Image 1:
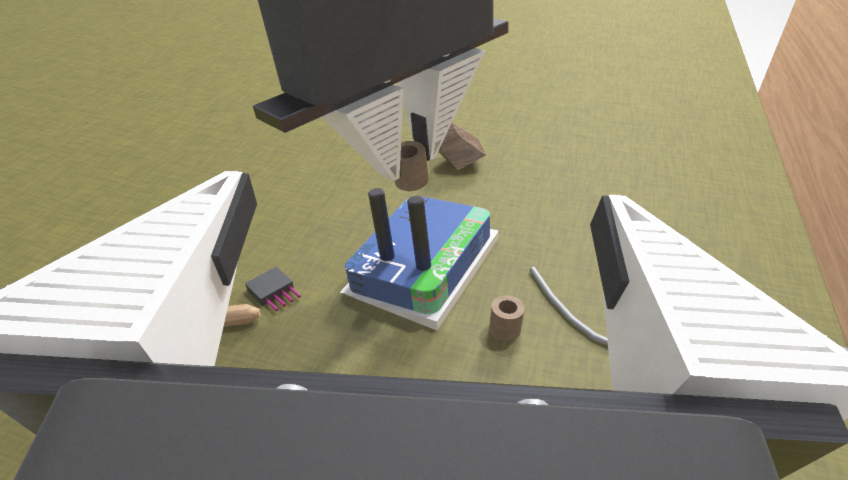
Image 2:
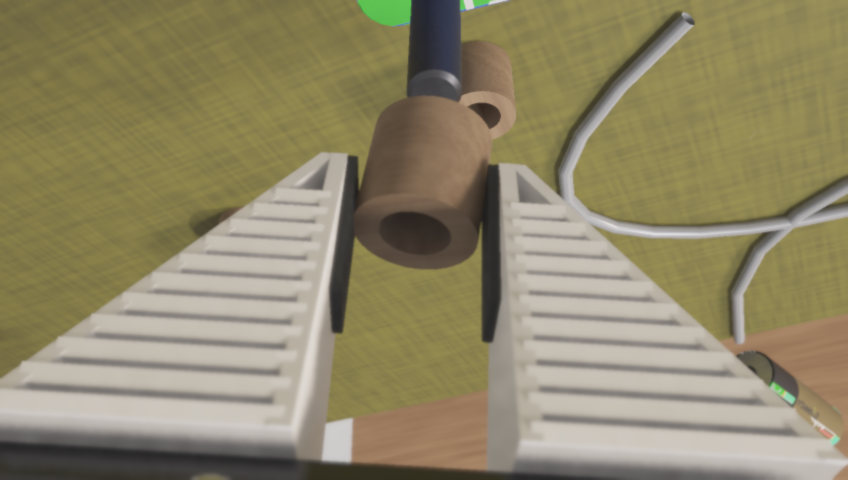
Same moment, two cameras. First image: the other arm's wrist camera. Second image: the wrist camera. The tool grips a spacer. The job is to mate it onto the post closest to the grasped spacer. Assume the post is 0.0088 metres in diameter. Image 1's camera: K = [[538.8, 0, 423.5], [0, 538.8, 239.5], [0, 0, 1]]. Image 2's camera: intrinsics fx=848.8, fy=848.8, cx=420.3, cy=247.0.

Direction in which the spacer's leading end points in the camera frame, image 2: [0.15, -0.81, 0.56]
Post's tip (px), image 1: (415, 199)
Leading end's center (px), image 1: (411, 180)
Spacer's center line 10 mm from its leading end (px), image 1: (409, 164)
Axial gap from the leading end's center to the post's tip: 10.9 mm
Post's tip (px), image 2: (434, 95)
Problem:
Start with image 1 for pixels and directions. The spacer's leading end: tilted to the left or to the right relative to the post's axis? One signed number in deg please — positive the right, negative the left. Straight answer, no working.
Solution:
+1
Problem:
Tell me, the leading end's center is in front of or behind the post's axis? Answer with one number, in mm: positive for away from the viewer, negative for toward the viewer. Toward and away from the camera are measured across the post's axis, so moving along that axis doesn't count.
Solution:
+0.7
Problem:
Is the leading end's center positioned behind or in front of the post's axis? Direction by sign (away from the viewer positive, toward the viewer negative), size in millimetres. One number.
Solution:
+0.7
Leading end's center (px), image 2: (433, 136)
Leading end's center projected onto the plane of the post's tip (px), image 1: (414, 198)
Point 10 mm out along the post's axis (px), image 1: (413, 182)
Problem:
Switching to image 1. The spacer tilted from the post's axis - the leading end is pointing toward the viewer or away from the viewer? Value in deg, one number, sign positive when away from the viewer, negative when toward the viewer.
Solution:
+10
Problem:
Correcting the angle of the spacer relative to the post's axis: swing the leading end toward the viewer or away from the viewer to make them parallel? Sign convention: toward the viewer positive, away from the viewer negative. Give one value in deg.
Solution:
+10
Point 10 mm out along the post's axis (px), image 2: (433, 137)
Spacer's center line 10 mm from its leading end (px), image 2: (423, 189)
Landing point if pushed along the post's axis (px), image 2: (434, 90)
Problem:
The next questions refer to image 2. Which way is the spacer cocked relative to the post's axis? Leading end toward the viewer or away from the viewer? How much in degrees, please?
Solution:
Toward, 7°
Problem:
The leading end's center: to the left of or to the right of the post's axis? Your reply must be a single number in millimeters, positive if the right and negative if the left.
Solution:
0.0
